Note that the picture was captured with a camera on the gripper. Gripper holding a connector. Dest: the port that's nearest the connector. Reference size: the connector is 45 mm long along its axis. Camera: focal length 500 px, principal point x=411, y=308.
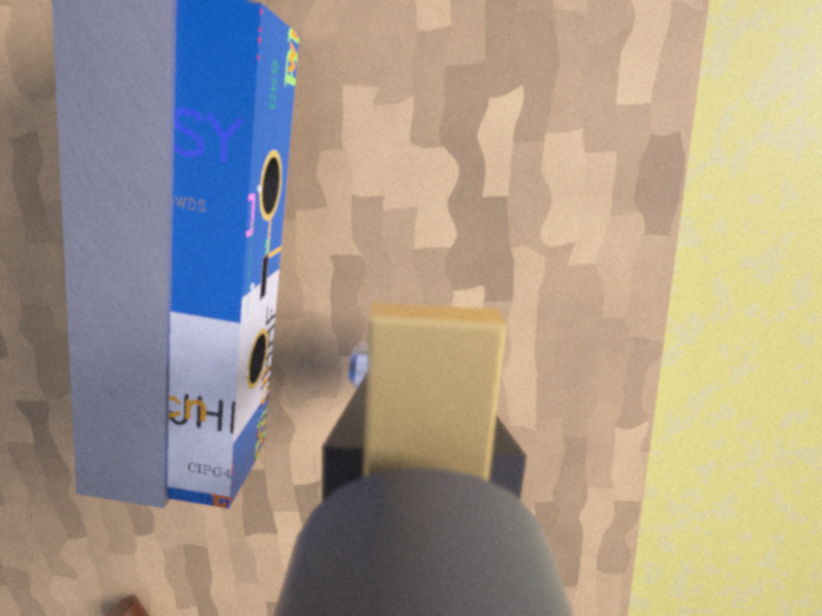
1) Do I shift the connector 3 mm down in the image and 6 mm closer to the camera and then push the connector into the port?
Not yet. Swing the connector's rear end 3° down in the image, pivoting on its tip. Then make that move, and push it straight in.

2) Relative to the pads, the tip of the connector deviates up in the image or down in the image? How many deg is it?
Up, 3°
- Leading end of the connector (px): x=351, y=365
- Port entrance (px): x=257, y=358
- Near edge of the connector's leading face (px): x=349, y=364
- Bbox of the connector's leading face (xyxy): [348, 348, 354, 382]
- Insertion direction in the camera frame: [-0.99, -0.17, -0.01]
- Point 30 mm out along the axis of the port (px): x=353, y=374
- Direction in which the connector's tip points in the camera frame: [-0.99, -0.11, 0.01]
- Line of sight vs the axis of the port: 75°
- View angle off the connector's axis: 83°
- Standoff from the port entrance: 28 mm
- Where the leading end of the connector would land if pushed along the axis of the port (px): x=264, y=350
